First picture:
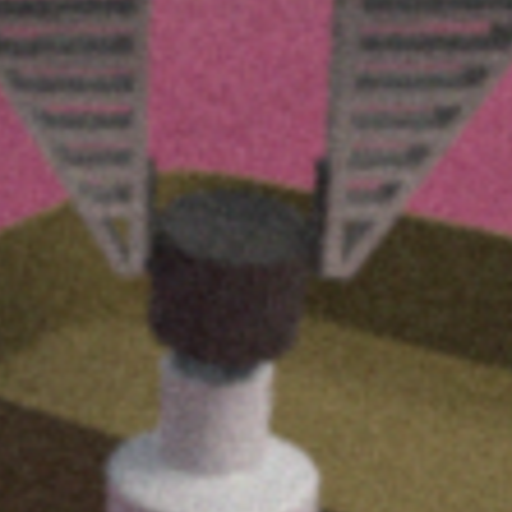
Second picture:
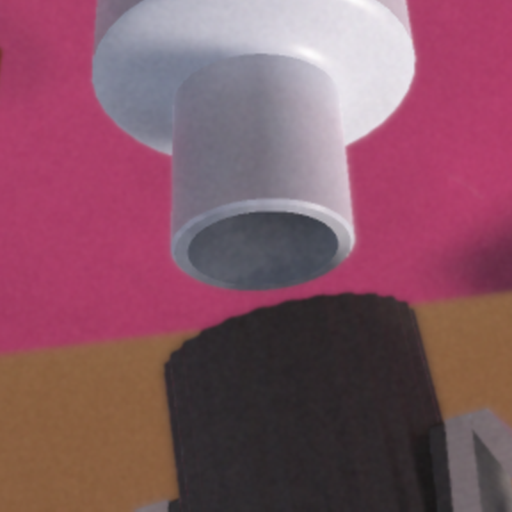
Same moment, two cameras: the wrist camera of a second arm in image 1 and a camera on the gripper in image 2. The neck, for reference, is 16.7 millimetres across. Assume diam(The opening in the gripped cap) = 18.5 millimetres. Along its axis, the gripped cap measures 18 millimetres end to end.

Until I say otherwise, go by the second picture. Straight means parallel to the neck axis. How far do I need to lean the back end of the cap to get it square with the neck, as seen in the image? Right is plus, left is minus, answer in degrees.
-8°

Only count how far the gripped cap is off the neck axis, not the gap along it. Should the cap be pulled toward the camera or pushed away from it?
pulled

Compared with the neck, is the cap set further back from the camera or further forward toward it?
Further back
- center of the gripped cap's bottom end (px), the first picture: [221, 326]
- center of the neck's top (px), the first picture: [216, 362]
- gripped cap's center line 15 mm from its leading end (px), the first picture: [233, 241]
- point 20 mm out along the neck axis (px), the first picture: [221, 243]
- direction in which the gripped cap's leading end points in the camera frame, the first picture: [0.01, 0.85, 0.52]
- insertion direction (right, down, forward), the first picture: [0.05, 0.92, 0.38]
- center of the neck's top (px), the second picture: [263, 249]
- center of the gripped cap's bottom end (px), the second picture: [291, 345]
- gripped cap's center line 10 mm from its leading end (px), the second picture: [314, 462]
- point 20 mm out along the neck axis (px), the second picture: [273, 477]
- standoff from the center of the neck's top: 8 mm
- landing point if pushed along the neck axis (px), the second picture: [287, 265]
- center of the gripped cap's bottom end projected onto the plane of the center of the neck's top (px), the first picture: [219, 372]

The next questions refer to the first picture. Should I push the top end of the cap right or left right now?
Left

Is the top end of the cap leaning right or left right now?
Right
